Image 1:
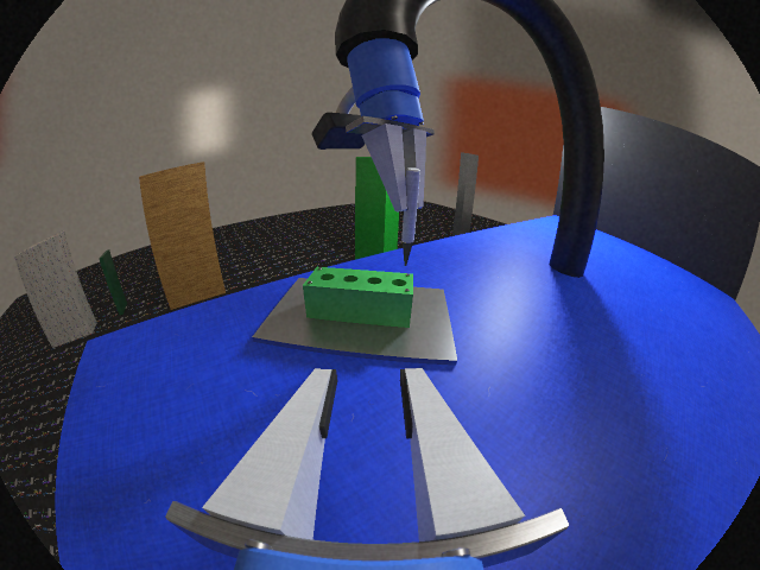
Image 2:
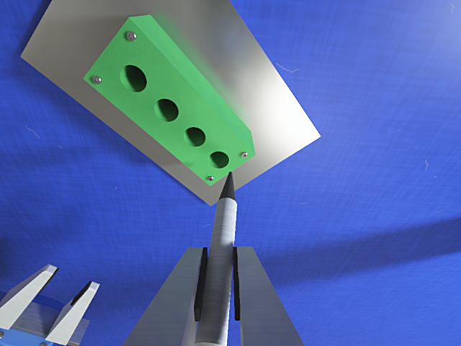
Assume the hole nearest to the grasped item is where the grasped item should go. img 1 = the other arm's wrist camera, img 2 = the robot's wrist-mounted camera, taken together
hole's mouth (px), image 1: [399, 282]
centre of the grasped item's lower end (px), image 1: [405, 265]
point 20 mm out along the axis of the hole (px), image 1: [400, 263]
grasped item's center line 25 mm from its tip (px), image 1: [407, 241]
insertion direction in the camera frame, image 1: [-0.03, 0.88, 0.47]
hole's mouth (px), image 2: [218, 160]
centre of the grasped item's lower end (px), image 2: [230, 172]
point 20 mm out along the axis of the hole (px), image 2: [217, 177]
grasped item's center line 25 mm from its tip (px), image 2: [227, 202]
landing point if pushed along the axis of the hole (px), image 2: [230, 159]
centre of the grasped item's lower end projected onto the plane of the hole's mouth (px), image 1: [404, 279]
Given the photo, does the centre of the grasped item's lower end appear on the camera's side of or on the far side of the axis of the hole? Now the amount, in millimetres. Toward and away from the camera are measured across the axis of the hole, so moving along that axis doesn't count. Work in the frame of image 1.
6 mm to the far side
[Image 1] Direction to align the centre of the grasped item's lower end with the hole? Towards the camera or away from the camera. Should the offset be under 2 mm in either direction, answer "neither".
towards
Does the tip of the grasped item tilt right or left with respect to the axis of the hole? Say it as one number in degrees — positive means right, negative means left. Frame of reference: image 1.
-1
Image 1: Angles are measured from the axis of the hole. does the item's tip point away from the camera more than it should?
yes
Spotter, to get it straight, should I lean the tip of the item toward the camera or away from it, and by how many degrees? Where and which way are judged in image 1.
Toward the camera, 7°
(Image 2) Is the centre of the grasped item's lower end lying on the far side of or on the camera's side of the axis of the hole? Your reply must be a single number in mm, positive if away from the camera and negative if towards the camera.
-1
